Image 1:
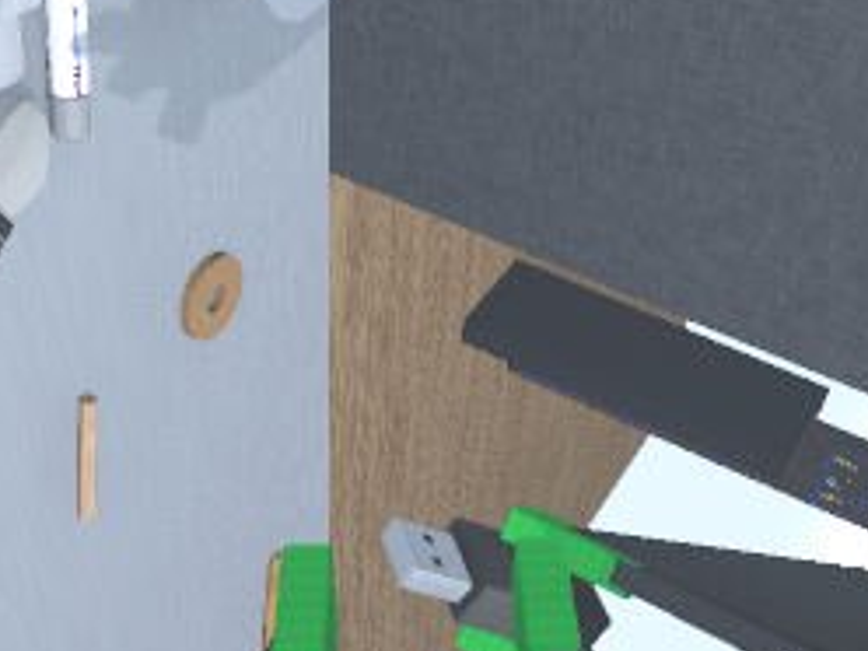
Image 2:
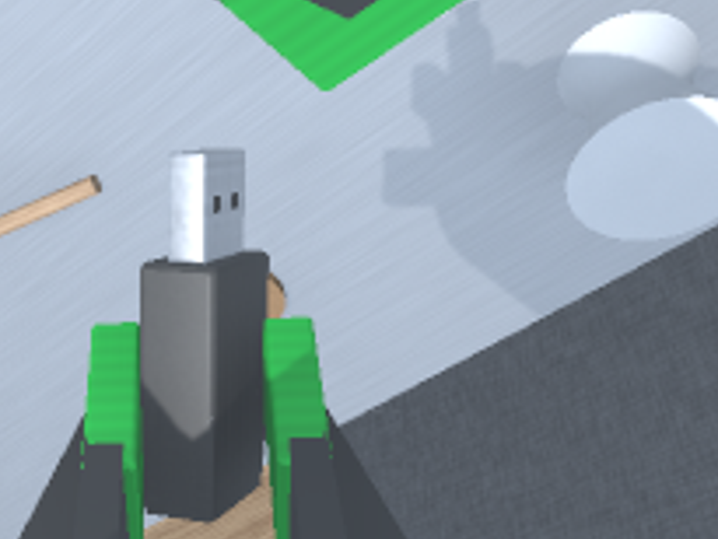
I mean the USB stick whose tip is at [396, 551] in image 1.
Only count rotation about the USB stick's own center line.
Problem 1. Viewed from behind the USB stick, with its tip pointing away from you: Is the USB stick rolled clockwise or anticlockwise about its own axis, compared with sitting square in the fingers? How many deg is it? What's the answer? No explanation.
Anticlockwise, 24 deg

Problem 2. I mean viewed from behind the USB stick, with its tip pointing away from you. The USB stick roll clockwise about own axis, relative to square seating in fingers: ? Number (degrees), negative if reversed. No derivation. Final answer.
-24
